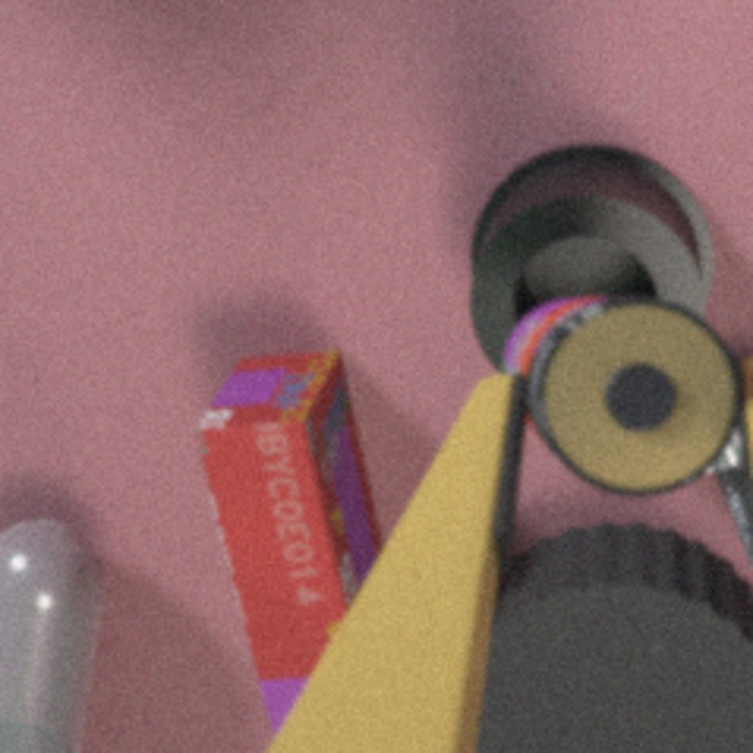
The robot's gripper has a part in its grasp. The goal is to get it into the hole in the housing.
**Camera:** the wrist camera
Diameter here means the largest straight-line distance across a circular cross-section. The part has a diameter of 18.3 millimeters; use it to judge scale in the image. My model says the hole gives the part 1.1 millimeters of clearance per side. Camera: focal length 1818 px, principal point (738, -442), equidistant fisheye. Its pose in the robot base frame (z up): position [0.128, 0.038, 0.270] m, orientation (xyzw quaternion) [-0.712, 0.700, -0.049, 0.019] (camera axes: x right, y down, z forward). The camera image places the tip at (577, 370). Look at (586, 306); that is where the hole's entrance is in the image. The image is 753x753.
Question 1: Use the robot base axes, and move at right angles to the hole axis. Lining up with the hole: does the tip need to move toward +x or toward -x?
-x

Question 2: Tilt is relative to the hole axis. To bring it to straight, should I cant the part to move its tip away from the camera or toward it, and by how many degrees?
Tip toward the camera, 19°

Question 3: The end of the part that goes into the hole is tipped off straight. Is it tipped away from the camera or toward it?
away

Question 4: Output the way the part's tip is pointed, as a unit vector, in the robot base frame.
[-0.31, 0.12, -0.94]

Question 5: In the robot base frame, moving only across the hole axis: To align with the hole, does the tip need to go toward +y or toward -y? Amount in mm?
0.0 mm

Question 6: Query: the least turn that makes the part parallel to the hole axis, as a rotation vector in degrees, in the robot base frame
[-7, -18, 0]

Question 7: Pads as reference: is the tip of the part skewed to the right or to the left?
left

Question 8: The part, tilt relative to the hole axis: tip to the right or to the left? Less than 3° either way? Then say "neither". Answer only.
left

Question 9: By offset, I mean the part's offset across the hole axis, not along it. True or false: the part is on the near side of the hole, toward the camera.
True

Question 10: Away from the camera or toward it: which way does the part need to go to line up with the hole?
away

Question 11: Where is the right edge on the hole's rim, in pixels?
(659, 315)

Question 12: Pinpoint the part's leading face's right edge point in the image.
(651, 379)

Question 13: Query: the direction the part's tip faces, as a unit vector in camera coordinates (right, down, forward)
[-0.17, 0.40, 0.90]

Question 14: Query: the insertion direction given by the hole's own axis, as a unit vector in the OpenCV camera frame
[-0.04, 0.10, 0.99]

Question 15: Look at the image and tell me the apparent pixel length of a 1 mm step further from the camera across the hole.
6.7

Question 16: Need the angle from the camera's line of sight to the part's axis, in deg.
5°

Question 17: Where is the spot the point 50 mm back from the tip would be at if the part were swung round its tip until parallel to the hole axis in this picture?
(556, 542)

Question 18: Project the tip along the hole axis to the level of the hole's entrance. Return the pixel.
(586, 296)
